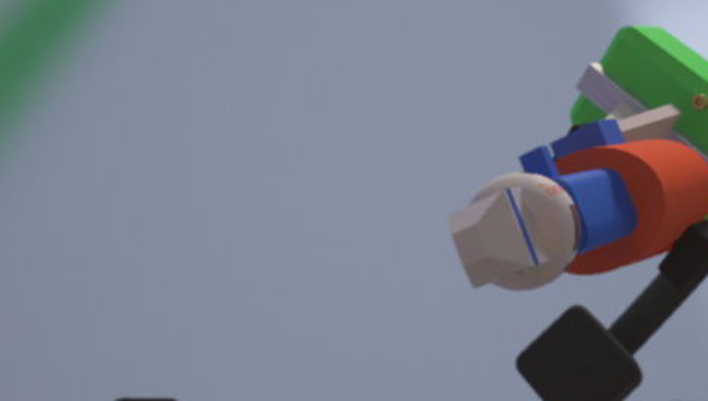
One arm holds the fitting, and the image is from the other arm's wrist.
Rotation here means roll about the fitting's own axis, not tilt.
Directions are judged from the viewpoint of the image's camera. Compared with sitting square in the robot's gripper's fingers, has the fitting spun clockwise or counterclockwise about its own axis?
Clockwise
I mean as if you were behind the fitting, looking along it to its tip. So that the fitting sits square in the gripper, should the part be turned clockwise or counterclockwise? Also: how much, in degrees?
Clockwise, 29°
